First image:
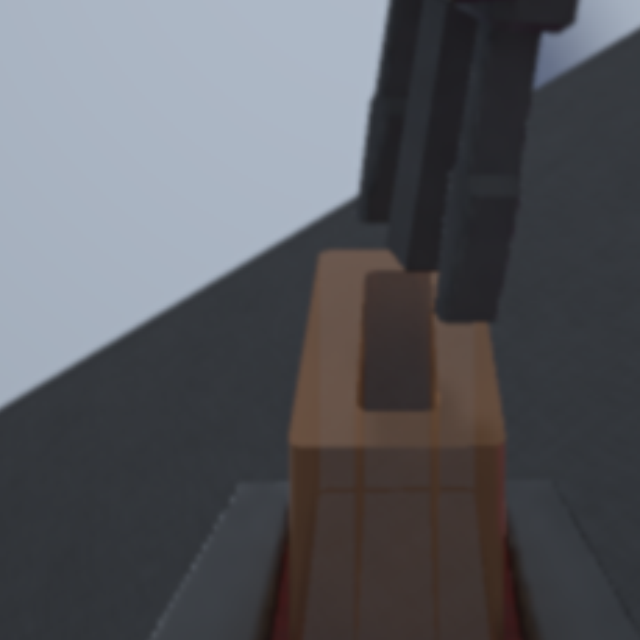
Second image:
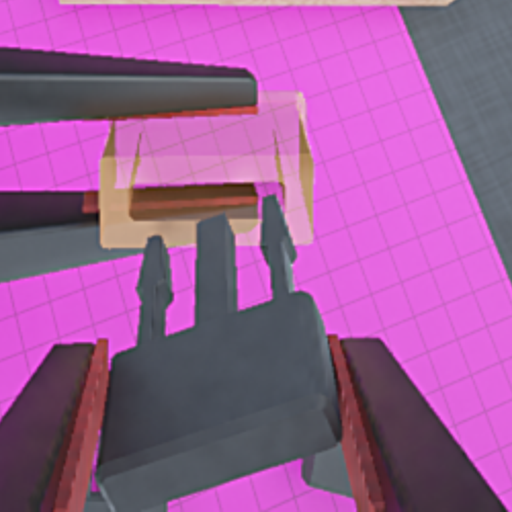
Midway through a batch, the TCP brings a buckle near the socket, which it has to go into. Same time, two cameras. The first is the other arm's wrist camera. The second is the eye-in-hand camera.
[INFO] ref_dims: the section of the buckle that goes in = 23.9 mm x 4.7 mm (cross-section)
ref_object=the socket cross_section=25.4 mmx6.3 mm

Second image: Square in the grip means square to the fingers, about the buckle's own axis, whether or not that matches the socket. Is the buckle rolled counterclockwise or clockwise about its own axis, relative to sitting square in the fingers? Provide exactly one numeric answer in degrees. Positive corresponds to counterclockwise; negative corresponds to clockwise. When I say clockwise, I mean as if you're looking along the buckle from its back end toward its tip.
21
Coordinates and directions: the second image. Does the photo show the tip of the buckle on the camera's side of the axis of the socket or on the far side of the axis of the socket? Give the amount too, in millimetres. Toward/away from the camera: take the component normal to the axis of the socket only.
1.8 mm to the far side
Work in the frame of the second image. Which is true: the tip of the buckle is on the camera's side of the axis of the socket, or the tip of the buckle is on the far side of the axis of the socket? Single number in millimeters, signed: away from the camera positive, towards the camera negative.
1.8
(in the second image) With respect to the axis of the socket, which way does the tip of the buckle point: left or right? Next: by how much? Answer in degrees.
0 degrees
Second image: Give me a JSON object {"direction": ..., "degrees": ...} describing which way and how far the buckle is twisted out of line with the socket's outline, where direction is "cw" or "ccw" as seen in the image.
{"direction": "ccw", "degrees": 21}
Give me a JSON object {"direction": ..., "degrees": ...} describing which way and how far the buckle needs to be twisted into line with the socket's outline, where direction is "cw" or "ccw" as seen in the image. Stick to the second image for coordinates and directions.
{"direction": "cw", "degrees": 21}
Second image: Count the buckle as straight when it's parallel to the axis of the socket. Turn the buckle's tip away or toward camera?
away
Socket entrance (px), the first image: [397, 331]
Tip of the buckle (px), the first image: [419, 263]
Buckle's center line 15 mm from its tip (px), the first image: [446, 90]
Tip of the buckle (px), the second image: [215, 227]
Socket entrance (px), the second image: [207, 201]
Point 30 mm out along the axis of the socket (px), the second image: [205, 308]
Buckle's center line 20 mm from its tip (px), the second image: [217, 320]
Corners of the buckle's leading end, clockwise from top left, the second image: [145, 238], [275, 192], [285, 217], [157, 262]
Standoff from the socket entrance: 5.3 mm
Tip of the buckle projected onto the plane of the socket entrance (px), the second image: [215, 212]
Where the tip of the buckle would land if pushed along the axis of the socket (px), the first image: [419, 324]
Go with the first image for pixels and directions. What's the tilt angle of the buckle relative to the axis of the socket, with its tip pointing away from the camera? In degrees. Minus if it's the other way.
0
